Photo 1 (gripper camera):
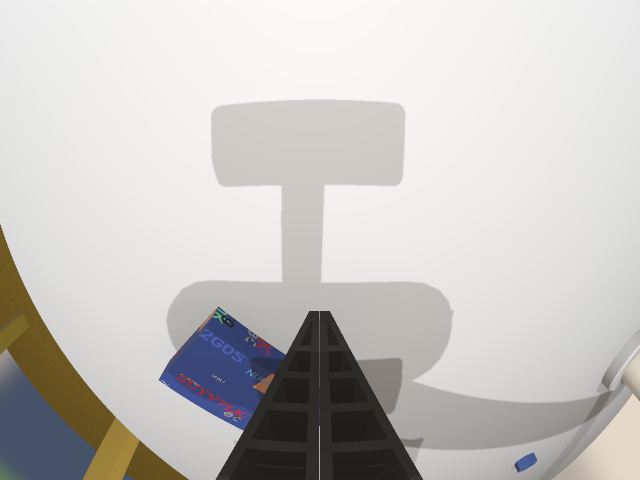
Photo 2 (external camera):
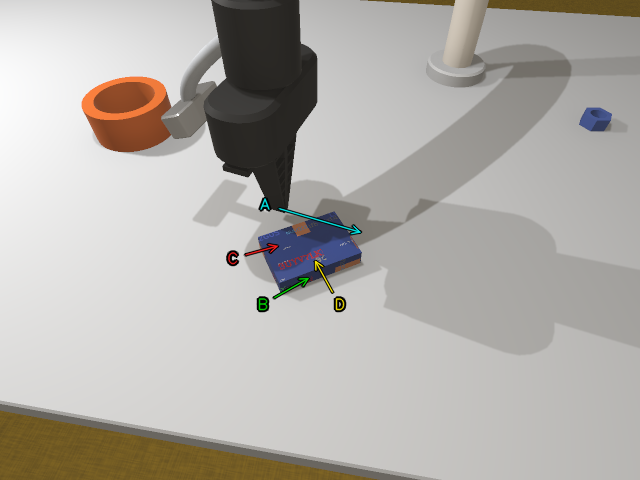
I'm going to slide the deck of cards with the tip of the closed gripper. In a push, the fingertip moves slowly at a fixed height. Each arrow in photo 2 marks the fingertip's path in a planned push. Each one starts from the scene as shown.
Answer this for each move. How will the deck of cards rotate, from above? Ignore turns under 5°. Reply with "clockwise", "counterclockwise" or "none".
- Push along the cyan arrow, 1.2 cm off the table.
clockwise
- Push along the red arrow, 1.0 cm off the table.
clockwise
